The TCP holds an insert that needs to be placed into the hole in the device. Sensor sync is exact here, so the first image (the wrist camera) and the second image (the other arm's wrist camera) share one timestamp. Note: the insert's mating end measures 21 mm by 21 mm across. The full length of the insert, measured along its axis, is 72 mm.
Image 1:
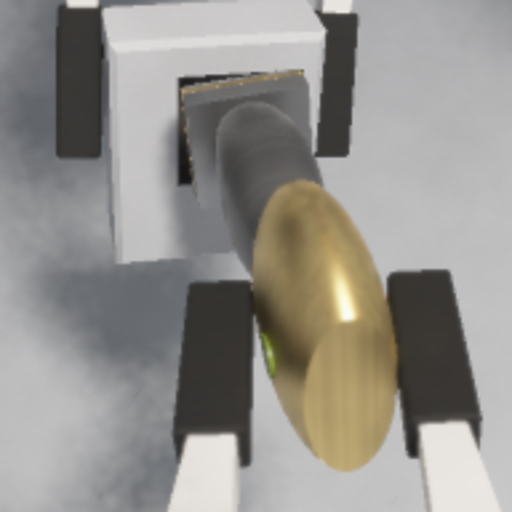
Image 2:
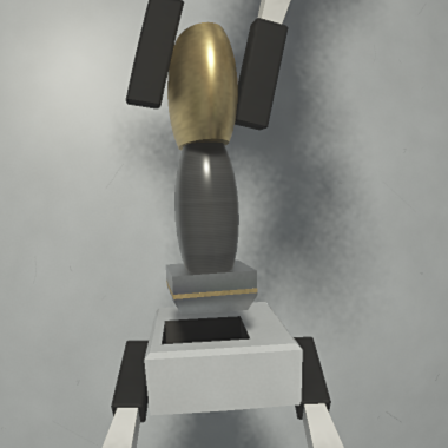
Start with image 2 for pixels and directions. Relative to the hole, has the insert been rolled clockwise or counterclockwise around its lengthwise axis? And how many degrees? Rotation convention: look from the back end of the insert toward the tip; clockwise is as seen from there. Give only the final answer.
7° counterclockwise

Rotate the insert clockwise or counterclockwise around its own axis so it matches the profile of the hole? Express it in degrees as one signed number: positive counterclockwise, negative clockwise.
-7

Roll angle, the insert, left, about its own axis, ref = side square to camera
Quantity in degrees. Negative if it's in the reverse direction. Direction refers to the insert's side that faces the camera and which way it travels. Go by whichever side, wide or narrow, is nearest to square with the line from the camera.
-9

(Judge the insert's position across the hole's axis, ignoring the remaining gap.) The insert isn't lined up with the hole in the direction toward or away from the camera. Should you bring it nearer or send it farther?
Farther

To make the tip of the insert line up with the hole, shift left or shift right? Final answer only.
left

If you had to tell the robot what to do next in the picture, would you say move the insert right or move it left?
I'd say move it left.

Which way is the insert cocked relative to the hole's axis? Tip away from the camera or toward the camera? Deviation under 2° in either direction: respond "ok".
ok
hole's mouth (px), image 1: [239, 128]
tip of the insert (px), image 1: [240, 118]
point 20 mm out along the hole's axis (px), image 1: [261, 185]
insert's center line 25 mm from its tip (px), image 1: [270, 195]
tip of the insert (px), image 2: [209, 305]
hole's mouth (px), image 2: [204, 329]
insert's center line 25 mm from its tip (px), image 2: [205, 212]
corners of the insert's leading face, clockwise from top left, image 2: [175, 301], [233, 296], [247, 309], [182, 315]
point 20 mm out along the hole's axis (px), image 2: [200, 260]
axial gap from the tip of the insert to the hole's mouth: 8.8 mm
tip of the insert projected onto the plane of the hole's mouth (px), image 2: [211, 336]
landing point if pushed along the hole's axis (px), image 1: [231, 95]

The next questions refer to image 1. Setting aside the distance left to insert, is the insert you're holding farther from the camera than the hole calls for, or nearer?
Nearer

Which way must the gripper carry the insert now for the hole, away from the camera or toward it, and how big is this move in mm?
Away from the camera, 7.5 mm.
